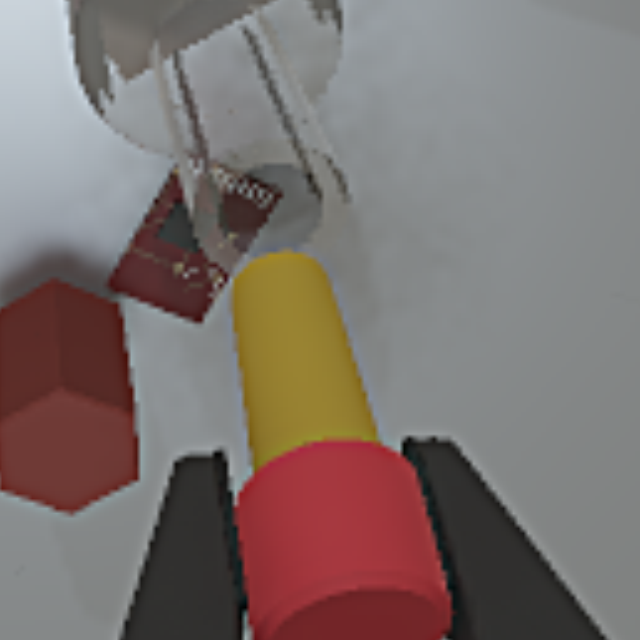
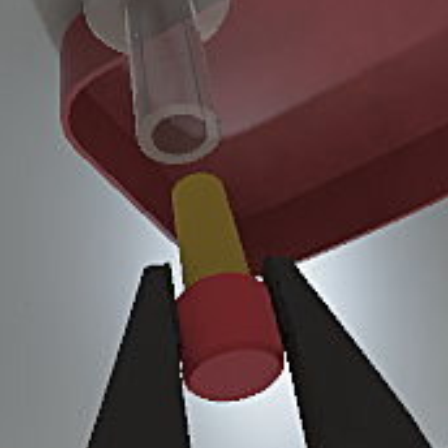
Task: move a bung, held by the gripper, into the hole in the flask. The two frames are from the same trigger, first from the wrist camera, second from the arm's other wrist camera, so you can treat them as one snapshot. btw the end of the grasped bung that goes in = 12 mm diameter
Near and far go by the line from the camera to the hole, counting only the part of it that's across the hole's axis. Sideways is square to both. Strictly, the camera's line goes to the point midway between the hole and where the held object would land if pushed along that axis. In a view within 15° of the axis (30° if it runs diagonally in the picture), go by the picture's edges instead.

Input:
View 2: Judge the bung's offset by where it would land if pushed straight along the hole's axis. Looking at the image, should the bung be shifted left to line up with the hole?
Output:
Yes
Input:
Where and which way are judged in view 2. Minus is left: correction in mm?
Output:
-1.9 mm
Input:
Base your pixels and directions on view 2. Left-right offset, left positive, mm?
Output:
-1.9 mm
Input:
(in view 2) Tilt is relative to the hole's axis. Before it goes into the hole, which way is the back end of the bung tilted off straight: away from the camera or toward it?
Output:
The back end is tilted 7° toward the camera.
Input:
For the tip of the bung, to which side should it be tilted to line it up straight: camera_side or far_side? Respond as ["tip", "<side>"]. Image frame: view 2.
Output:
["tip", "camera_side"]
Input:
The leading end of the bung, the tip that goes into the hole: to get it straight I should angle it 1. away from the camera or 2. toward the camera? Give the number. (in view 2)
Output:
2
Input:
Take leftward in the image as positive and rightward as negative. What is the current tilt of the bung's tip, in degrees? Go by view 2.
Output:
2°
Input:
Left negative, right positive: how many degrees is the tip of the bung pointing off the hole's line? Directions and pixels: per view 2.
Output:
-2°
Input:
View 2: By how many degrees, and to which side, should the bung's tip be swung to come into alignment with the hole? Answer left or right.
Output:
2 degrees, right
